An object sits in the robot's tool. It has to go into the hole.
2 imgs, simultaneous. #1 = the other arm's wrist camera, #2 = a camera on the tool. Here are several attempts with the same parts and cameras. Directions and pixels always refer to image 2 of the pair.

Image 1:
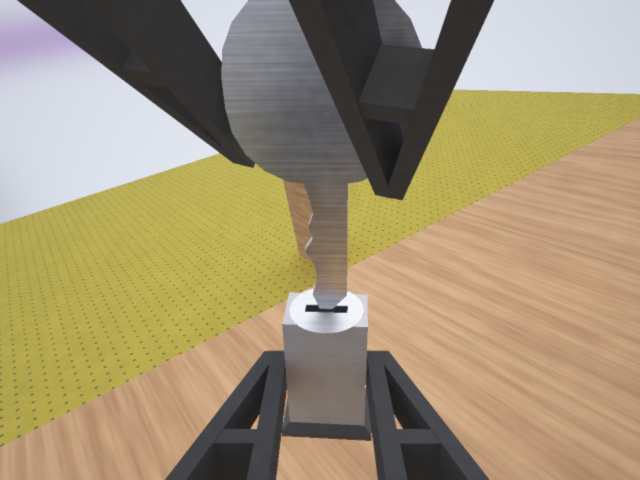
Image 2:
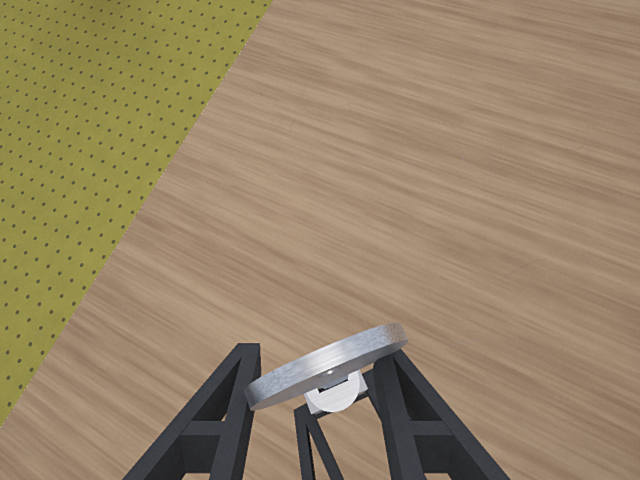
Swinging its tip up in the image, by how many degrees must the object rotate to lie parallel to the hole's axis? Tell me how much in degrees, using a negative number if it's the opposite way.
0
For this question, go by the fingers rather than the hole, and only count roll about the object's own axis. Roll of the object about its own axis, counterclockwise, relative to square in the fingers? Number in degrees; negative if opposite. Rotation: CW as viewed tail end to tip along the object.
23
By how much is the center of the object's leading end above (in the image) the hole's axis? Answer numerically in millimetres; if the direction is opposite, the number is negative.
0
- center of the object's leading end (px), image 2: (331, 382)

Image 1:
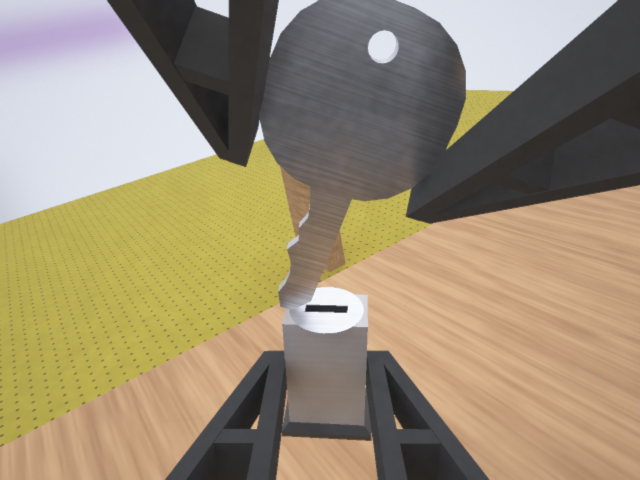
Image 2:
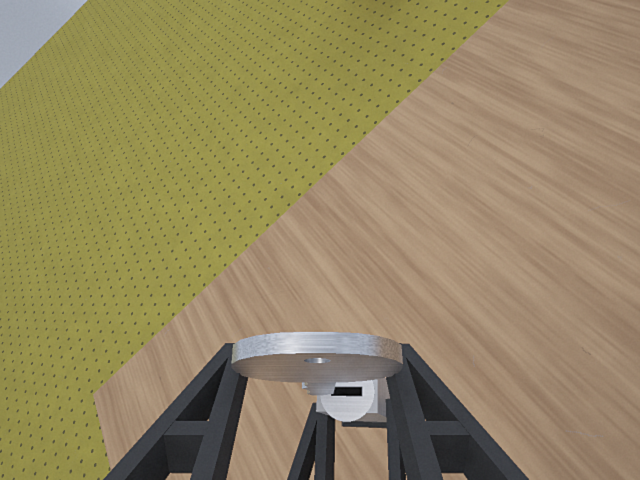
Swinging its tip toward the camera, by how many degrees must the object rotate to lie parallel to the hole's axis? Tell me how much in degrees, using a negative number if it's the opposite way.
18
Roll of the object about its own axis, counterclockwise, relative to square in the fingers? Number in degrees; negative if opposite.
0
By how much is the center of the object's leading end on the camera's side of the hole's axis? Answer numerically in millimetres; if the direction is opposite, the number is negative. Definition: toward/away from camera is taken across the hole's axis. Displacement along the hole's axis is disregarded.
-7
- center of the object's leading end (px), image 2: (317, 391)

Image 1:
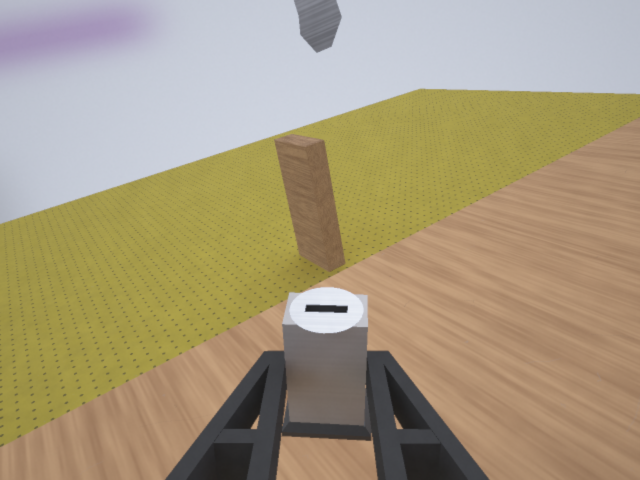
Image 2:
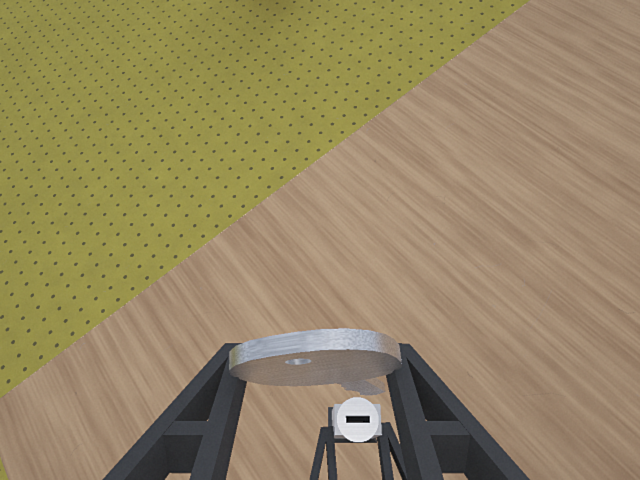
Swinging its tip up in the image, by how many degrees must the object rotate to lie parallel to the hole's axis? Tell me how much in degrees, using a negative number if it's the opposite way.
0
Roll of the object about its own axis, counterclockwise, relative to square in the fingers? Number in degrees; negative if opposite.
4
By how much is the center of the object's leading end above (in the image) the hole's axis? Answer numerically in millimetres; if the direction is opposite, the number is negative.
3
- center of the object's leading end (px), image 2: (372, 390)

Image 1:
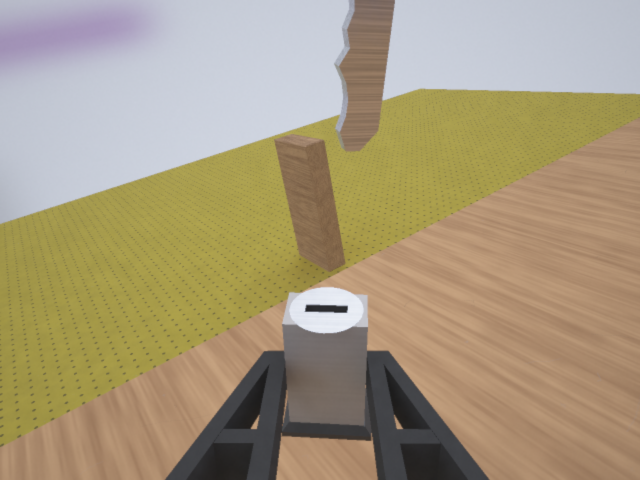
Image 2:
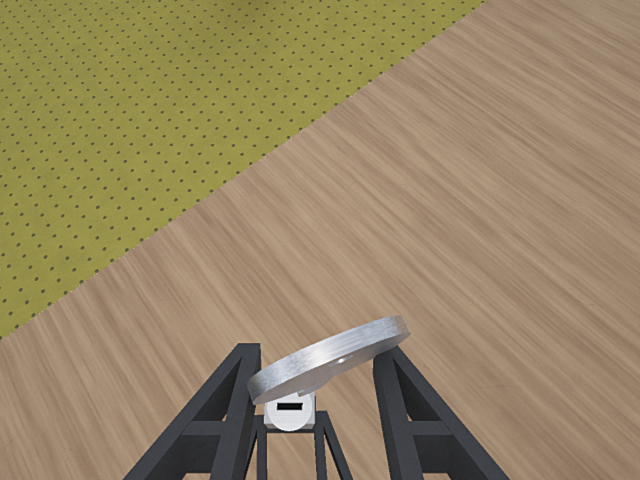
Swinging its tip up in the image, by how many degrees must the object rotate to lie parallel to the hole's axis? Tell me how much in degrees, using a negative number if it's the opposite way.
0
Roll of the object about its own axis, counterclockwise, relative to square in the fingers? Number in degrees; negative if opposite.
23
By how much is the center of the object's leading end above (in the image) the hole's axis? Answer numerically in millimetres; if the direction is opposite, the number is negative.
1
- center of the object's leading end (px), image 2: (305, 390)

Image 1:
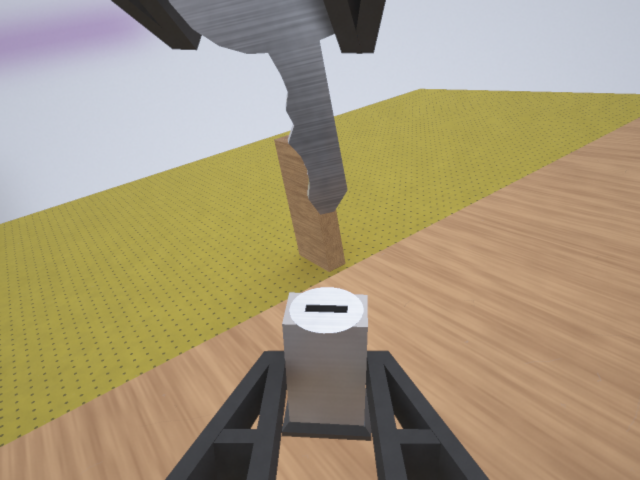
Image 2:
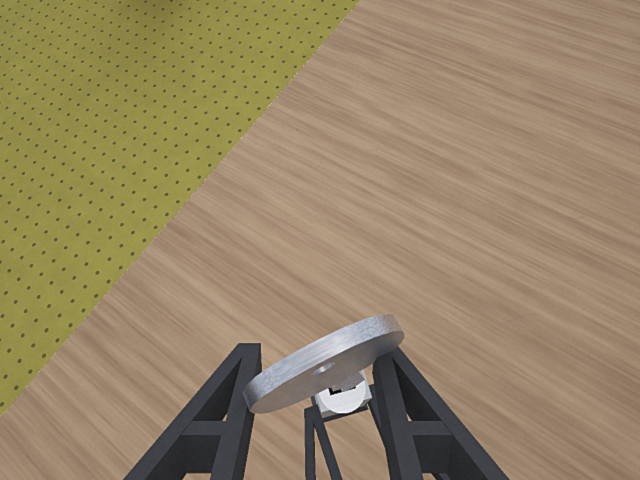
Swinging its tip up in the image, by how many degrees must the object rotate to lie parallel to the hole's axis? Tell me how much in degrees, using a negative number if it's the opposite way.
-3
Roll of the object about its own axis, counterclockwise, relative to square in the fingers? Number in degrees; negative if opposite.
26
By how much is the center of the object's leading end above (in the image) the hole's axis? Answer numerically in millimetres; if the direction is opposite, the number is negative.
-2
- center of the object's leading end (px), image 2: (350, 384)

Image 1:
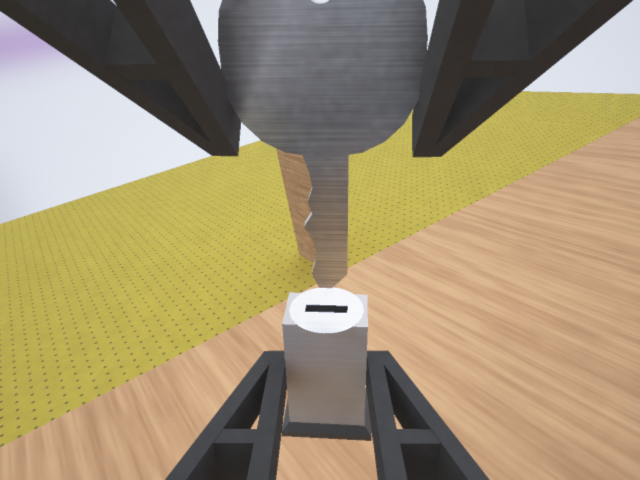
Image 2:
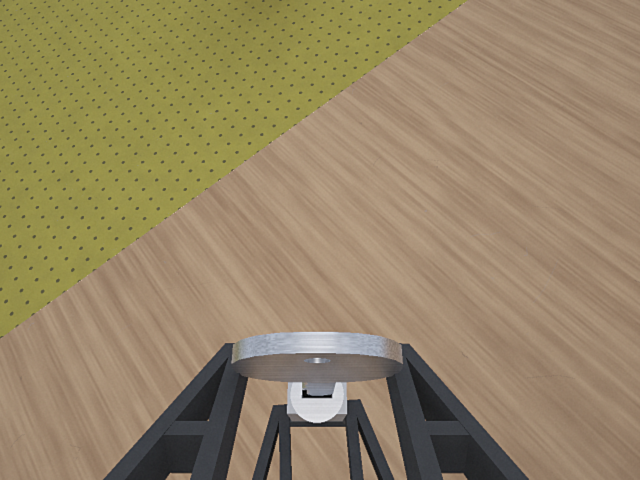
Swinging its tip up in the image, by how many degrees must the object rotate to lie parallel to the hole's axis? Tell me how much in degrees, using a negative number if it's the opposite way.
0
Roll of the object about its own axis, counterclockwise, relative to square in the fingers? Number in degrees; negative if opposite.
0
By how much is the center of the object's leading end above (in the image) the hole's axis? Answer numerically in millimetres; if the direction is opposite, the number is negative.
0
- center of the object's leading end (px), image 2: (317, 391)
